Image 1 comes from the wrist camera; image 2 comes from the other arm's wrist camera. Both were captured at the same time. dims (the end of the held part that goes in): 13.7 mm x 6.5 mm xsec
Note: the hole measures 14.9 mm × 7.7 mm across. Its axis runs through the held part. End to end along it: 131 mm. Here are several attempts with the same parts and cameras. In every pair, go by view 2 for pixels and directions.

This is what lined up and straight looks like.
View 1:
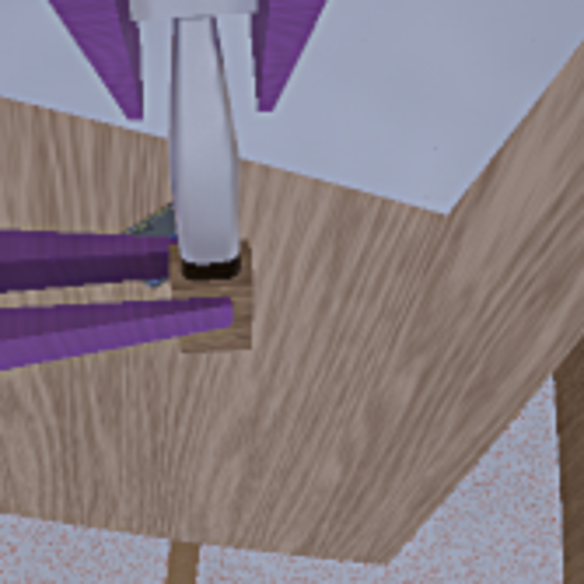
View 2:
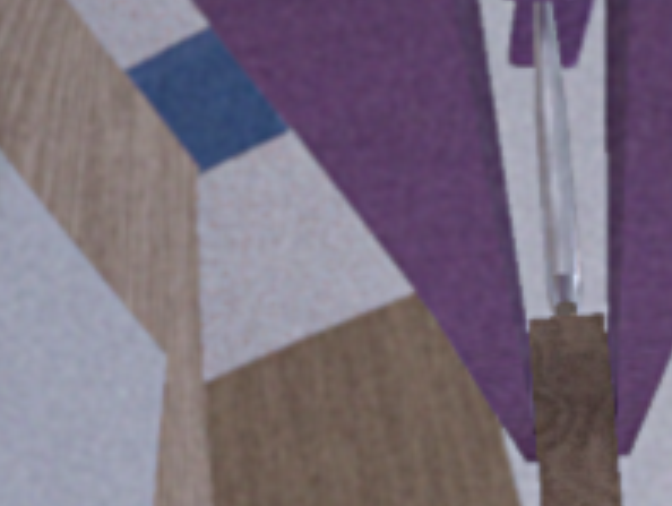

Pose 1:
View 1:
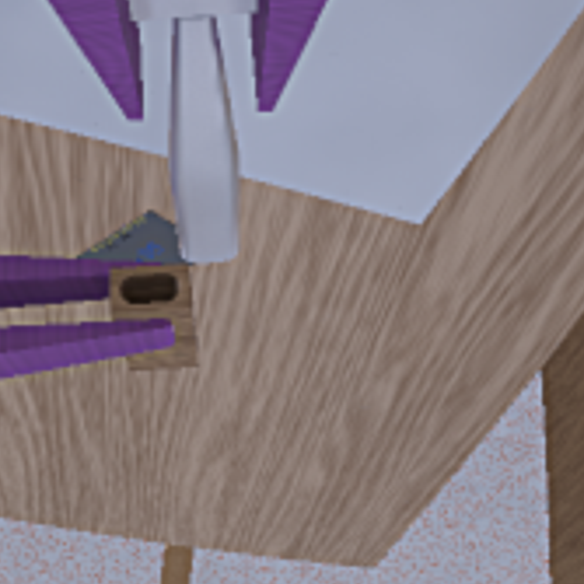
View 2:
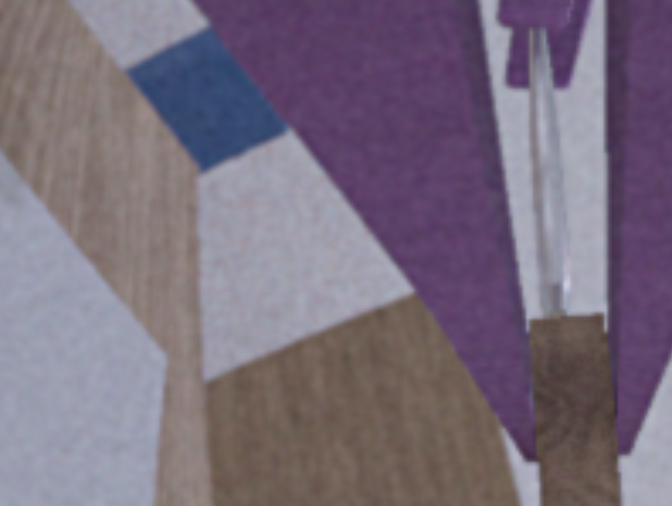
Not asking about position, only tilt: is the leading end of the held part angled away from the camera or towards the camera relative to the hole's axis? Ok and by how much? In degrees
0°

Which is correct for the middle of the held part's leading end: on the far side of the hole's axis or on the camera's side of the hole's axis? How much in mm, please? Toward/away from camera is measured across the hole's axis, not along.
15 mm to the far side

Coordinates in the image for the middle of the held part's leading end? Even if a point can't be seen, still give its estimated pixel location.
[557, 319]

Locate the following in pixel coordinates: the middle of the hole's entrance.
[568, 343]

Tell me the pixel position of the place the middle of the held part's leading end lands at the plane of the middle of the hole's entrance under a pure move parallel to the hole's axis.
[562, 383]

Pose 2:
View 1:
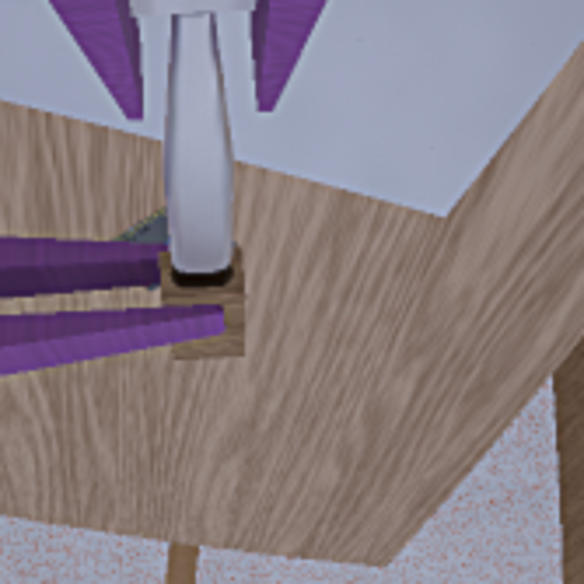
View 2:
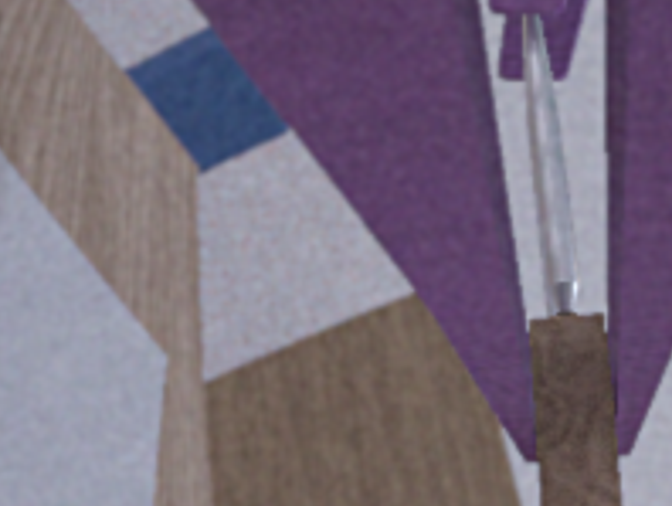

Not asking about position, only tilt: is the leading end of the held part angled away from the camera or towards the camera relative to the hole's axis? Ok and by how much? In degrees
1° towards

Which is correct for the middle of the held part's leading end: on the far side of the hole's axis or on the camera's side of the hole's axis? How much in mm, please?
0 mm

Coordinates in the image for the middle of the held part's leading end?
[566, 322]

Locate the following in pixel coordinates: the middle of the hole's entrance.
[568, 343]

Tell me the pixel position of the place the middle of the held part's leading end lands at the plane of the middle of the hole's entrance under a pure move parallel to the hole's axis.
[567, 343]

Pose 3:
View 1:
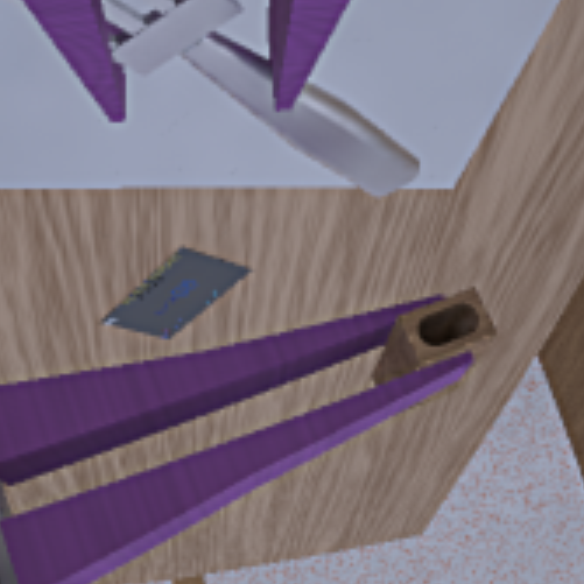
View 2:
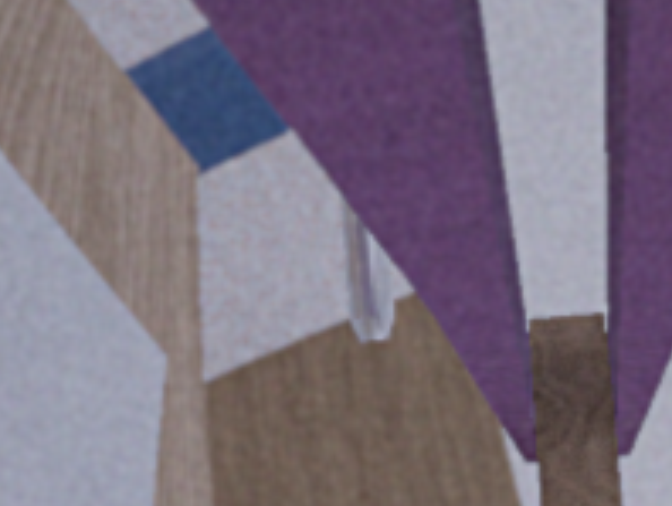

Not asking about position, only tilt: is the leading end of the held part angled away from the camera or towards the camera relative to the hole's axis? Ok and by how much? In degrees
31° away

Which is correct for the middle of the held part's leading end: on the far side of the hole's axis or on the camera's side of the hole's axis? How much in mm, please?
6 mm to the far side

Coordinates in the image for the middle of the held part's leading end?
[374, 339]

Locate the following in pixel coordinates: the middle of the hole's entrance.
[568, 343]

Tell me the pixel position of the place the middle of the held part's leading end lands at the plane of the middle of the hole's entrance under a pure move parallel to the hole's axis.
[373, 368]

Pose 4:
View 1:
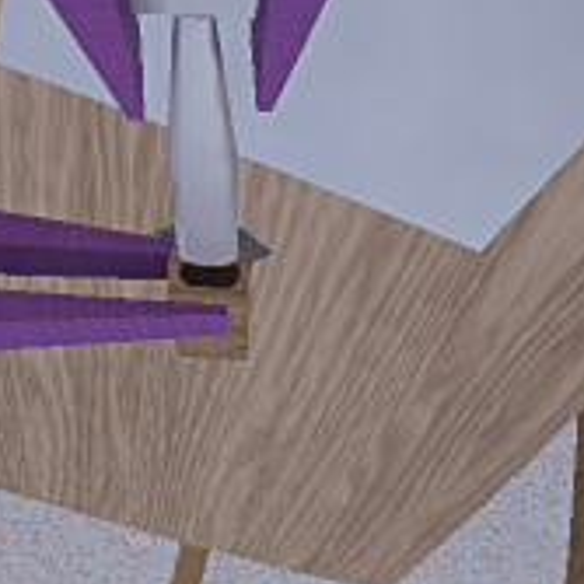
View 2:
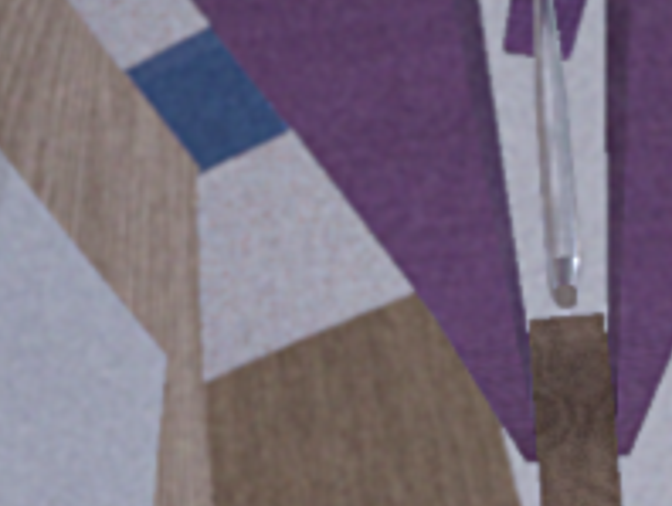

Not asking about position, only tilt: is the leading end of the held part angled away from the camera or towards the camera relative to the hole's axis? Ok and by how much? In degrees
0°

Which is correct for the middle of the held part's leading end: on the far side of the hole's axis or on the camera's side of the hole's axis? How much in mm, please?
0 mm

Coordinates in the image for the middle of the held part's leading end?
[566, 296]

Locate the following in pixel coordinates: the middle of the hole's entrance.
[568, 343]

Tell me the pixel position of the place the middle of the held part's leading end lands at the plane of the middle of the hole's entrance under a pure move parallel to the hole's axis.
[569, 343]

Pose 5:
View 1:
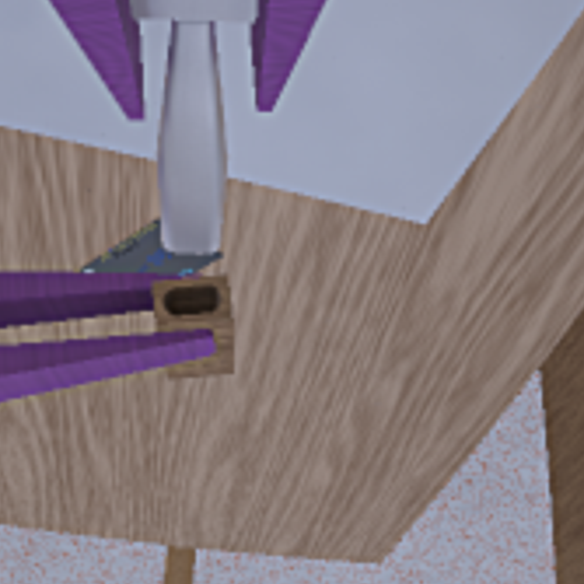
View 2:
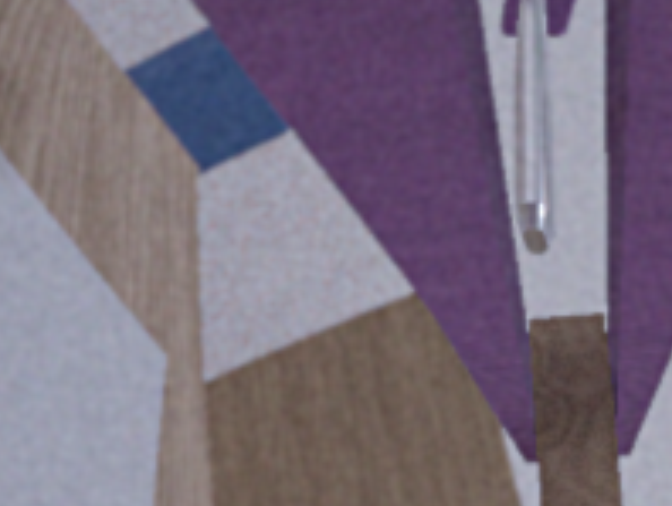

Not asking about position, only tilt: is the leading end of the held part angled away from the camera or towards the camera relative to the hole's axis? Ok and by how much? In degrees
2° towards

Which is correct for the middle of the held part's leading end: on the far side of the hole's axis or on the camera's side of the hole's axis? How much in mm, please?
1 mm to the far side

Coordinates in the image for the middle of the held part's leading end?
[535, 241]

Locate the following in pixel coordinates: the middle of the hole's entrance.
[568, 343]

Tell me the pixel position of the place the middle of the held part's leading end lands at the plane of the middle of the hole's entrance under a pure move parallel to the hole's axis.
[542, 348]
